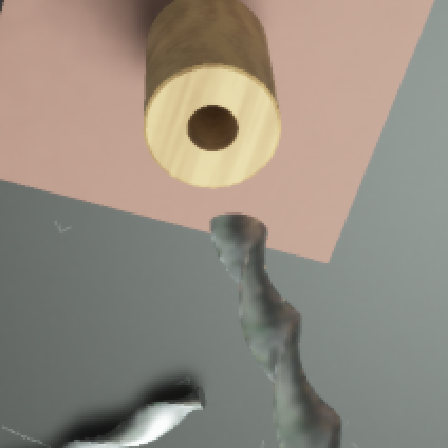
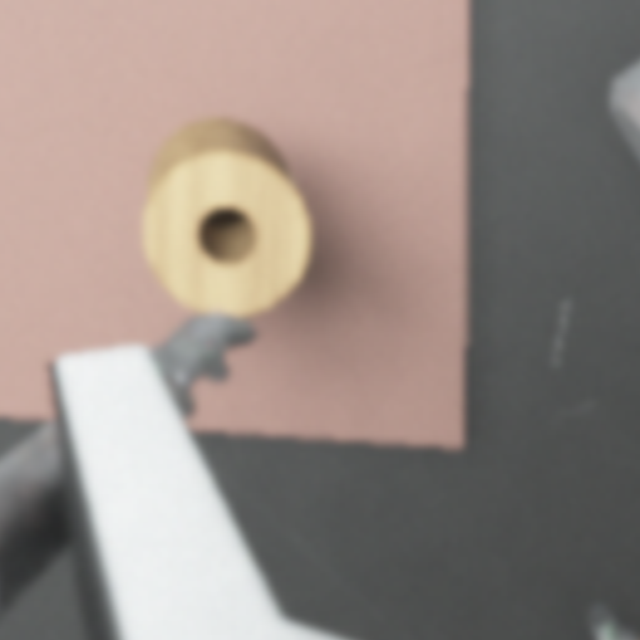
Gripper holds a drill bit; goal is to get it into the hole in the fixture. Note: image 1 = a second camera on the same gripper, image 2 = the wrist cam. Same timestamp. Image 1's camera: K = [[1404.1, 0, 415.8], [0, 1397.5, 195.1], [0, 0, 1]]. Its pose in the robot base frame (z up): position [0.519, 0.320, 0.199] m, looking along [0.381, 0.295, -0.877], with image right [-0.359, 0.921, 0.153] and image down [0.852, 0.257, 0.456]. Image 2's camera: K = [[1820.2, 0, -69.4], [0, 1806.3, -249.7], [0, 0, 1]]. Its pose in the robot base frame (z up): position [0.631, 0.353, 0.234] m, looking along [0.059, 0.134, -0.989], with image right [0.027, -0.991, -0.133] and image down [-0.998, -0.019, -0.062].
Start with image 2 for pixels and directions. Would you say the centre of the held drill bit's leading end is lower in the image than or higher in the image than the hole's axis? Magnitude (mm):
lower, 3 mm

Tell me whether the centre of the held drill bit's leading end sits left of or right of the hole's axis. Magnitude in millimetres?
left, 1 mm

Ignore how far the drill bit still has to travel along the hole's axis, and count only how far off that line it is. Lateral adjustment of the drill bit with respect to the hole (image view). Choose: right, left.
Right

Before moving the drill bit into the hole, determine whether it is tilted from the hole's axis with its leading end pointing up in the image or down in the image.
down

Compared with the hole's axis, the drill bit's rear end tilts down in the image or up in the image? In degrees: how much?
up, 5 degrees
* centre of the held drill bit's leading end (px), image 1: (236, 223)
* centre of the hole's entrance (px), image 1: (212, 128)
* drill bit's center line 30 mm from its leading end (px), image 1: (302, 408)
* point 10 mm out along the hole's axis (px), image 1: (214, 161)
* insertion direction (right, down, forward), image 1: [-0.15, -0.46, 0.88]
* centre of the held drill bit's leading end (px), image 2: (224, 333)
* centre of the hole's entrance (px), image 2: (226, 235)
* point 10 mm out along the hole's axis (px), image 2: (229, 255)
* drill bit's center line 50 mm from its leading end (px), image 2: (92, 451)
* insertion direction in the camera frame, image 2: [0.13, 0.06, 0.99]
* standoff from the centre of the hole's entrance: 31 mm
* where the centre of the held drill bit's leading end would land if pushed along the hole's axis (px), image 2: (217, 261)
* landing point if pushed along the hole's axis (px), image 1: (226, 111)
